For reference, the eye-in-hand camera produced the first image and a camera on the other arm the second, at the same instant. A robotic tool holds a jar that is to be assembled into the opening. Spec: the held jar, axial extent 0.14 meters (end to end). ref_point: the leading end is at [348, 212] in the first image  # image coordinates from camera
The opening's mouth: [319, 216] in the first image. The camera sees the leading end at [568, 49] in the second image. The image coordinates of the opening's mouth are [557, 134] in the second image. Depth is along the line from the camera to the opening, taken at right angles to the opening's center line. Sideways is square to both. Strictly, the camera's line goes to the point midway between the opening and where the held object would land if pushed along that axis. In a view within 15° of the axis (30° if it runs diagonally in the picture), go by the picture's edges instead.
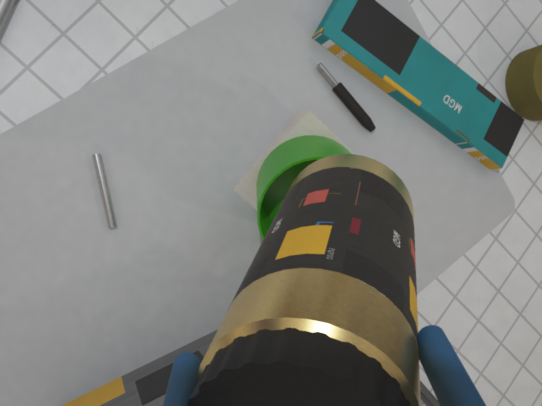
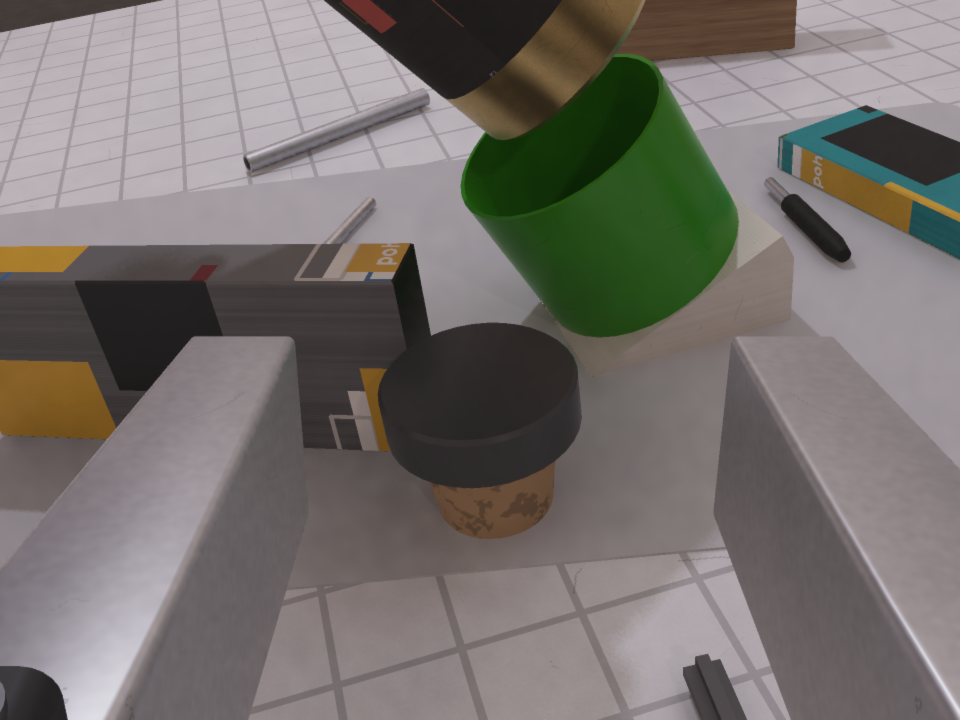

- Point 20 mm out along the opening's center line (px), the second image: [519, 78]
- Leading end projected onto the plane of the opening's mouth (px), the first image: [341, 199]
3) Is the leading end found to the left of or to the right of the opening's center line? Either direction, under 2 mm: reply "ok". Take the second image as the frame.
Right
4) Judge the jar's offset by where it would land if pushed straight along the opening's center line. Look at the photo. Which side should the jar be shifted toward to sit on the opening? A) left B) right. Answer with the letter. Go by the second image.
A
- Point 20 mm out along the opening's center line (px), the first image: [324, 231]
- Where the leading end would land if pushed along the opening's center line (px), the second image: [602, 103]
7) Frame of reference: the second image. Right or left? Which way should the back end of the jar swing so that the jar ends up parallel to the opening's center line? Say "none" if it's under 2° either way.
Right
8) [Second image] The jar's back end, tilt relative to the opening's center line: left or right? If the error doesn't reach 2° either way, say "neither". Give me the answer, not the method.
Left
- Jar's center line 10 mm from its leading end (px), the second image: [541, 24]
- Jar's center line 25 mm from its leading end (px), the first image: [342, 236]
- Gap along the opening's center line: 18.6 mm
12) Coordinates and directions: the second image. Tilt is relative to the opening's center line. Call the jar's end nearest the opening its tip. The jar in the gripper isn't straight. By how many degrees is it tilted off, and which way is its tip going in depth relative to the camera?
6°, tip toward the camera
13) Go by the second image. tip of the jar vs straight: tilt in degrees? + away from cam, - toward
-6°
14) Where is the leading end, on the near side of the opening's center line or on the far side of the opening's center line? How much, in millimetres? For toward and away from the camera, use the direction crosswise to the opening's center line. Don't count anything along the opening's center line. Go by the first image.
Near side, 4.3 mm
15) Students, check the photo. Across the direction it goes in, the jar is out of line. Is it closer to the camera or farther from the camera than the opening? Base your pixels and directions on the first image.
Closer
